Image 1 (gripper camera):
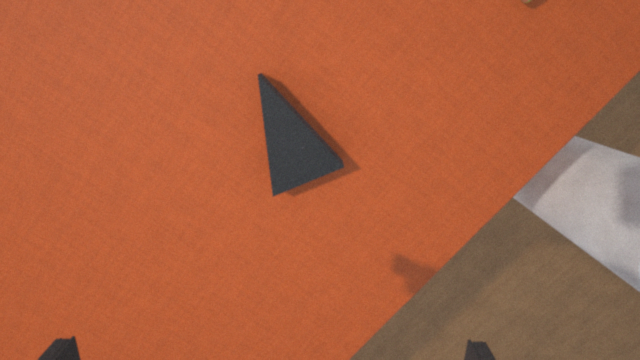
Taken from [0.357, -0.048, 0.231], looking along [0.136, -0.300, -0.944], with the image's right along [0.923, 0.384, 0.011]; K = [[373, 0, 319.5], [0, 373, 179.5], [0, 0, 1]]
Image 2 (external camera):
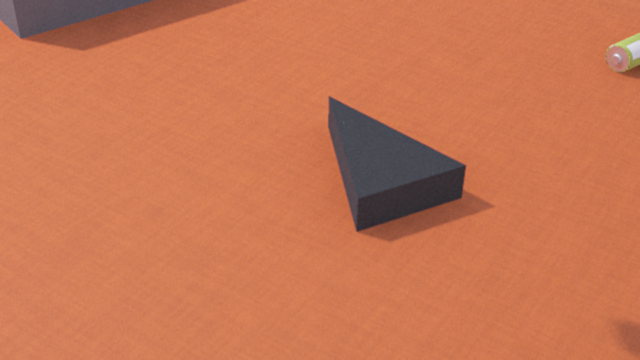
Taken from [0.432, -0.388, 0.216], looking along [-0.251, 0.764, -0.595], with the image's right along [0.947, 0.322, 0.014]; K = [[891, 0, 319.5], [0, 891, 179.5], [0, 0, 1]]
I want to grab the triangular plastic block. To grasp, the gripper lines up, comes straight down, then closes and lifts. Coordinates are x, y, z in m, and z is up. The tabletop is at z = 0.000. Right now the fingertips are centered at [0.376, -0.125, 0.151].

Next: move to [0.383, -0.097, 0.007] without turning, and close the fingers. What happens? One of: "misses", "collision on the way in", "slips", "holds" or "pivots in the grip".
holds

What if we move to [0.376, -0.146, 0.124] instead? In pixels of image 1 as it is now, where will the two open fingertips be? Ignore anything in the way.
[114, 338] and [406, 341]

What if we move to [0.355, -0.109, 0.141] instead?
[34, 260] and [412, 265]

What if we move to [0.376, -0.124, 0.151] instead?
[80, 351] and [466, 354]
